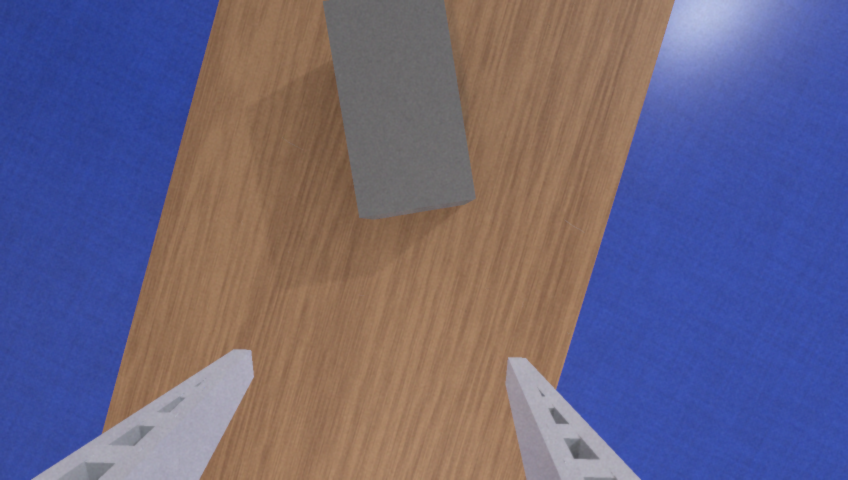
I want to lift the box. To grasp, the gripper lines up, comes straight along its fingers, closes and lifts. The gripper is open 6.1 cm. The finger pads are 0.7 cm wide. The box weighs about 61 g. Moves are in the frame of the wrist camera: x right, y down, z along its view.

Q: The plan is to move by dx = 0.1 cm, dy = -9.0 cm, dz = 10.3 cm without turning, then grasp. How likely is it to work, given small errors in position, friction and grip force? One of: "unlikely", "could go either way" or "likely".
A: likely

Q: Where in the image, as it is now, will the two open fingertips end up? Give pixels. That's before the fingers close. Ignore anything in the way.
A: [341, 114] and [467, 118]

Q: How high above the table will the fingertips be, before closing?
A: 2.8 cm
